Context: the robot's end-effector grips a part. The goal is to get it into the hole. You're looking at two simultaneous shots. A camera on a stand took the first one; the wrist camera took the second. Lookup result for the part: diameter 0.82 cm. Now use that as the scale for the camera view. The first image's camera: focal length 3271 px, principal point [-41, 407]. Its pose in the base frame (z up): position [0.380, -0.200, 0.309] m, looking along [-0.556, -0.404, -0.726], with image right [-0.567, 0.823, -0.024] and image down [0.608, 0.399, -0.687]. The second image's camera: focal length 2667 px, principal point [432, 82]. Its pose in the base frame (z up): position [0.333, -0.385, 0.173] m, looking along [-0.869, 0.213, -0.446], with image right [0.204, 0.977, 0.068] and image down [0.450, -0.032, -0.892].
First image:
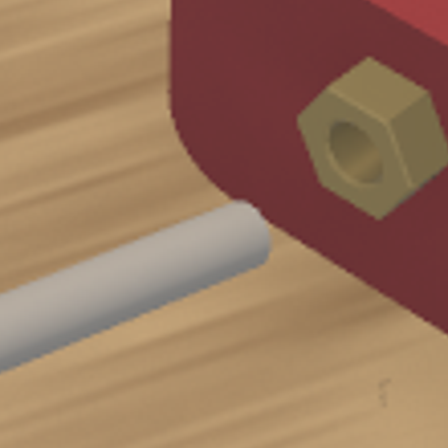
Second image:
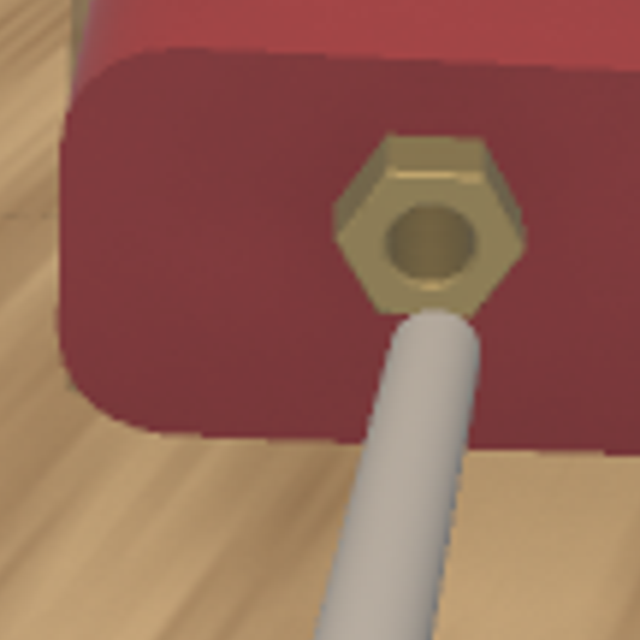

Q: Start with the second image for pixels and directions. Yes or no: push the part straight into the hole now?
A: No. Tilt the part's back end 5° to the right and 12° further from the camera, pivoting on its tip. Then push it straight in.
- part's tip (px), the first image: [246, 234]
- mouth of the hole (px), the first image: [352, 155]
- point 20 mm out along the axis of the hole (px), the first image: [240, 238]
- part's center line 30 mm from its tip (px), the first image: [50, 313]
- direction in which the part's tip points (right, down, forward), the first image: [0.78, -0.32, 0.54]
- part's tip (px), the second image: [435, 353]
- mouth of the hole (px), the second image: [430, 247]
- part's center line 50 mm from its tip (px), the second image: [380, 604]
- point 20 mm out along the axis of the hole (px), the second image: [435, 359]
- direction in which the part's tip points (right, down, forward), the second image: [0.08, -0.26, 0.96]
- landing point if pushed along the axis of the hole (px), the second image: [430, 246]
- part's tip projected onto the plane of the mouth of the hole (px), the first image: [352, 154]
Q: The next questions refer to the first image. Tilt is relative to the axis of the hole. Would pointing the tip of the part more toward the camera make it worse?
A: No
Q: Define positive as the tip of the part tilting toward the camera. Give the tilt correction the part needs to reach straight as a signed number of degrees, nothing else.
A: 6
